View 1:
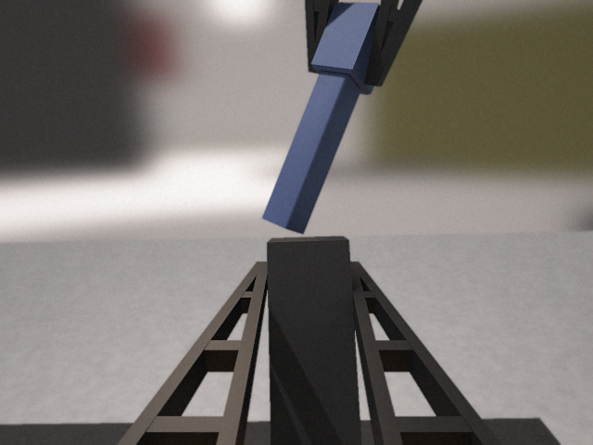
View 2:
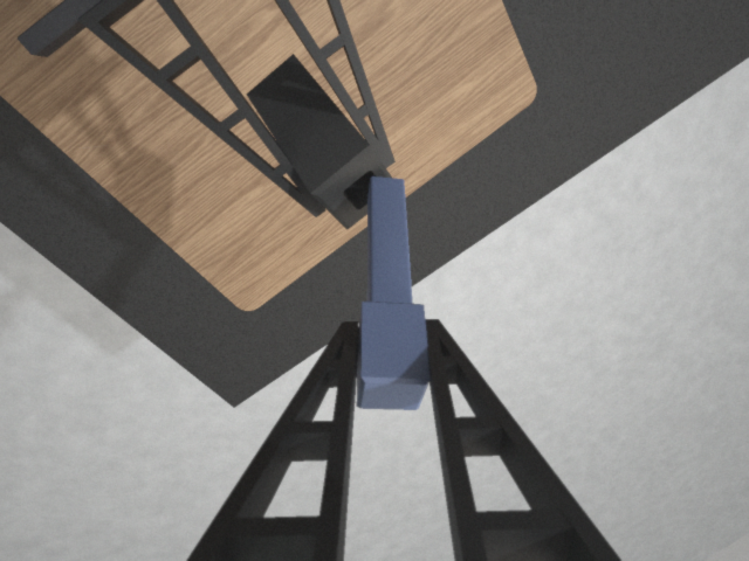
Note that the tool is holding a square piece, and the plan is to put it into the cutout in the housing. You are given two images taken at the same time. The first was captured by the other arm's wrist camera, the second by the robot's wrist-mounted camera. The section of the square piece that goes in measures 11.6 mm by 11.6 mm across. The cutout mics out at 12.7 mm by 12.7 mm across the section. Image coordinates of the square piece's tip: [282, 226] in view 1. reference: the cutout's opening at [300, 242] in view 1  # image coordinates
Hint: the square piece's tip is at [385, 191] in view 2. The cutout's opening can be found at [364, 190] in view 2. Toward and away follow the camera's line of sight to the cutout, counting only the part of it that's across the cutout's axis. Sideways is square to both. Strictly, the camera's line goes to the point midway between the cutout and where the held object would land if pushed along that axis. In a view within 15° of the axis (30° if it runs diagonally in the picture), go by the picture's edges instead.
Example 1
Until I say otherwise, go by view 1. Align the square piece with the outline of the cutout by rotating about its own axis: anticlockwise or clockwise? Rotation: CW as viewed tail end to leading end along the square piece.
anticlockwise
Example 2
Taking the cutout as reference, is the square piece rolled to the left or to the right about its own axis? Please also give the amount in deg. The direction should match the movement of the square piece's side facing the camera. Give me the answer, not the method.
34° left
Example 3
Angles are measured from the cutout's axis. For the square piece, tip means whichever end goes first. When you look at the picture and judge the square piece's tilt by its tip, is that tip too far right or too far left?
The tip is too far left.
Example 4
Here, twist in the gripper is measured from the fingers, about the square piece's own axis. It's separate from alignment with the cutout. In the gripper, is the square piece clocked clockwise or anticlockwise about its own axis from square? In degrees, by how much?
8° clockwise
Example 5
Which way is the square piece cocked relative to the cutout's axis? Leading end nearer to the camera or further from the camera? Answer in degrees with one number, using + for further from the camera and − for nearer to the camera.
14
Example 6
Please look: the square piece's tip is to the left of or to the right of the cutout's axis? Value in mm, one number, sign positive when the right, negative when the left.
-6
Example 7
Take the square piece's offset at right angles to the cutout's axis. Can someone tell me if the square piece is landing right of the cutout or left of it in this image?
It's landing left of it.
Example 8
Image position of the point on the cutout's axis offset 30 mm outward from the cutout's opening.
[297, 158]
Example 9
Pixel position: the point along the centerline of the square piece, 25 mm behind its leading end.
[310, 158]
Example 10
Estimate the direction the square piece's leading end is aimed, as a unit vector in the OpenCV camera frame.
[-0.37, 0.93, 0.02]
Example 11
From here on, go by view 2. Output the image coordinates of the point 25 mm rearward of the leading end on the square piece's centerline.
[387, 244]
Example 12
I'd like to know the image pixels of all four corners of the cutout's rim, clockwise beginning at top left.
[341, 192], [370, 169], [385, 189], [358, 211]
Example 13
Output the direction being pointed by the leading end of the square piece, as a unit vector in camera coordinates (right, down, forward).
[-0.02, -0.78, 0.62]
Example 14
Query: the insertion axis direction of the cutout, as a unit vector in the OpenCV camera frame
[-0.47, -0.70, 0.53]
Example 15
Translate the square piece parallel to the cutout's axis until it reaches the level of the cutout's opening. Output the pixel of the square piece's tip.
[377, 181]
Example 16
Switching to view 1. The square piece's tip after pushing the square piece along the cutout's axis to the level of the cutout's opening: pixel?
[283, 243]
